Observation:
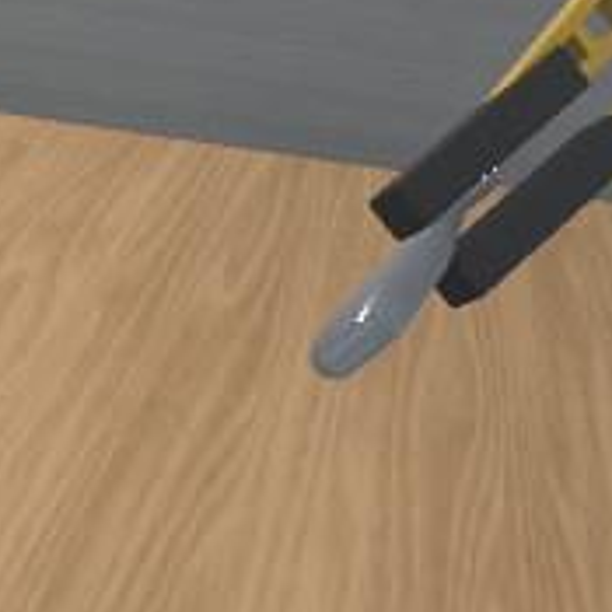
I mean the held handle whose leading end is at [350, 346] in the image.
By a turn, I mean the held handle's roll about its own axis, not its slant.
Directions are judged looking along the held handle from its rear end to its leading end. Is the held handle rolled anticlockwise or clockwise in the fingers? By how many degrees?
0.2 degrees clockwise
